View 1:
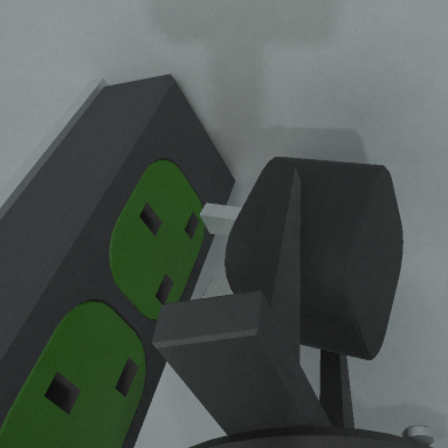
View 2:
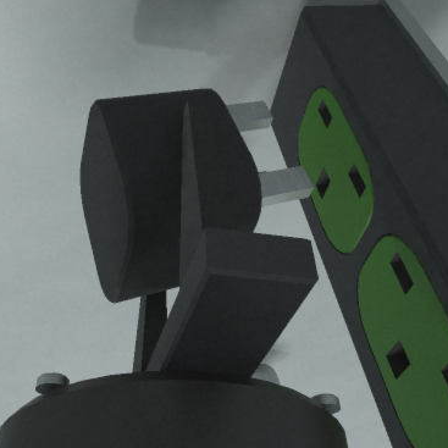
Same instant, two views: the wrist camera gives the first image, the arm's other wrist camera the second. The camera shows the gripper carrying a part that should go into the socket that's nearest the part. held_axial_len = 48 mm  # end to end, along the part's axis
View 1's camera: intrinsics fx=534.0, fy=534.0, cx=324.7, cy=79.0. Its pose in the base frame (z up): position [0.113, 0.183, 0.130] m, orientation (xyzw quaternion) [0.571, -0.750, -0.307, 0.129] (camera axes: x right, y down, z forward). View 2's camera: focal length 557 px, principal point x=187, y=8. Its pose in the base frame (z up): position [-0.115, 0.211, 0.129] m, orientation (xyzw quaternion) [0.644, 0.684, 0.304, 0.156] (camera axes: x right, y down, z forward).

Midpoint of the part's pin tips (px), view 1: x=216, y=235
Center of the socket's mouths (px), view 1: x=163, y=235
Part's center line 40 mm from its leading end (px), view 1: x=350, y=256
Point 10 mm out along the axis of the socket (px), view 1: x=193, y=233
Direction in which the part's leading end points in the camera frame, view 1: [-0.92, -0.02, 0.38]
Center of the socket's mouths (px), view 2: x=330, y=167
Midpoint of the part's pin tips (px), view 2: x=274, y=168
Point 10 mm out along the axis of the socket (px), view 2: x=296, y=169
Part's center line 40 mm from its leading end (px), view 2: x=132, y=193
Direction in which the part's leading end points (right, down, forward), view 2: [0.92, -0.04, 0.40]
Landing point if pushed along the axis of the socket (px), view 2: x=331, y=163
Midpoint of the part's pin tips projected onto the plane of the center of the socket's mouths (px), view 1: x=166, y=239
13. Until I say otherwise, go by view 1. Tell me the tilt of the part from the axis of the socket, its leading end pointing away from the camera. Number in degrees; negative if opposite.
1.5
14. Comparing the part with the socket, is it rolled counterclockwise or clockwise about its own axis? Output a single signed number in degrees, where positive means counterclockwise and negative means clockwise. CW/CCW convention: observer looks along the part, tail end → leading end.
0.0
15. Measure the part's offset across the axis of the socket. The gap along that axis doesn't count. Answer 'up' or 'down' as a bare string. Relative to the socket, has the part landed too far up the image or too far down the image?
down
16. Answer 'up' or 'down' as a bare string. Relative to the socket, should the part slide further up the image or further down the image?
up
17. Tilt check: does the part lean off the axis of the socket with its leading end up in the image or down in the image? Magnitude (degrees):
Up, 10.9°
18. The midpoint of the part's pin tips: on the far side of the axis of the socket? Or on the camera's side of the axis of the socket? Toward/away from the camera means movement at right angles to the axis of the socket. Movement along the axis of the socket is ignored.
Far side
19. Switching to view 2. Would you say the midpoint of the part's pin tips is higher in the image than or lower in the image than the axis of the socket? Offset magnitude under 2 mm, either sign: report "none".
none
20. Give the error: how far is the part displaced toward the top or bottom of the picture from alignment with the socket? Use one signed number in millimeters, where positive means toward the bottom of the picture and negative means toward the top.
-1 mm
